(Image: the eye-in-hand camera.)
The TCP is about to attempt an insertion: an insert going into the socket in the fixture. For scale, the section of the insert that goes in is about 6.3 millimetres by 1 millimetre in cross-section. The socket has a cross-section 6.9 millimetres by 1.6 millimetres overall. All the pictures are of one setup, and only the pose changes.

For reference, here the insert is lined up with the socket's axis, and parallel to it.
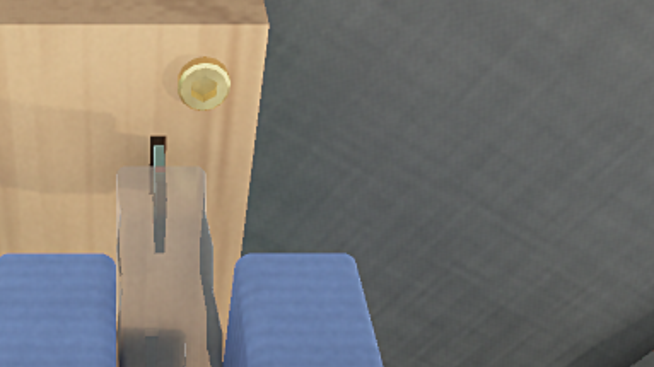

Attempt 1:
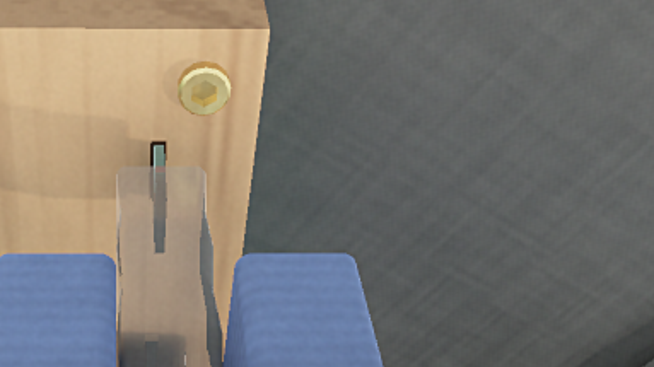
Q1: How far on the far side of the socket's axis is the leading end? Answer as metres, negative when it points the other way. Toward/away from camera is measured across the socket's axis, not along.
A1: 0.0000
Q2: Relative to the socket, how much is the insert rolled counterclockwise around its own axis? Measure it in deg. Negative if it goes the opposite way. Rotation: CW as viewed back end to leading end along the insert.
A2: 0
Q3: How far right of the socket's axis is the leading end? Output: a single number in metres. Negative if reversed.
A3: 0.0000
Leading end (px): (157, 171)
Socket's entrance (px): (157, 170)

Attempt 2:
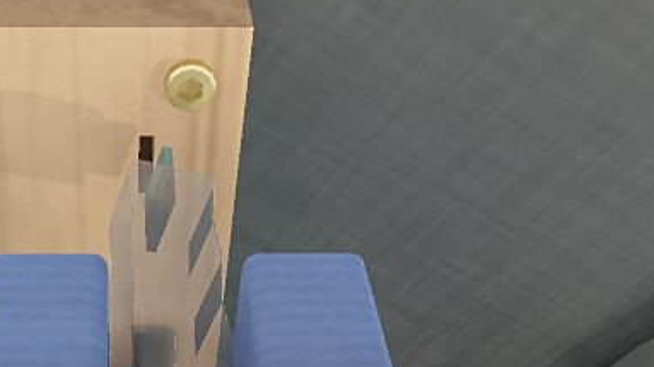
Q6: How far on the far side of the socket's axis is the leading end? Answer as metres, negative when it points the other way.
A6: -0.0011
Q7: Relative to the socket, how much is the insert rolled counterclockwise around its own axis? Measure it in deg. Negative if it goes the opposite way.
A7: -16
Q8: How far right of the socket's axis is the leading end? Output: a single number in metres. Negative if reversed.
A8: +0.0012
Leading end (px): (157, 171)
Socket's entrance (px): (146, 165)

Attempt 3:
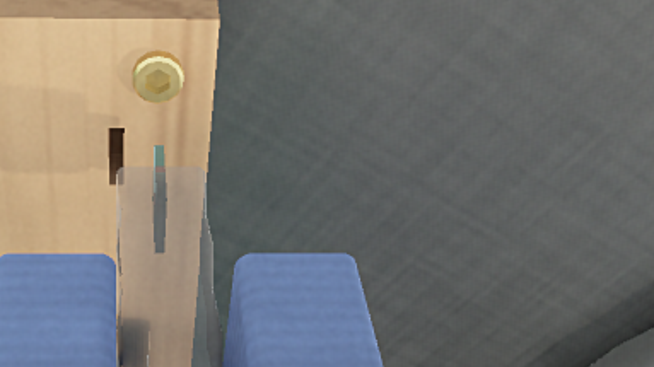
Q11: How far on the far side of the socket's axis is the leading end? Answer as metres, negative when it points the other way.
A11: -0.0007
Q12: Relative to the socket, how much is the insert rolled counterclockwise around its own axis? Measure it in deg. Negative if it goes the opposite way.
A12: 0
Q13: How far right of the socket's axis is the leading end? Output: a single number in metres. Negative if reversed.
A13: +0.0042
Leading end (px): (157, 171)
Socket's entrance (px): (116, 157)
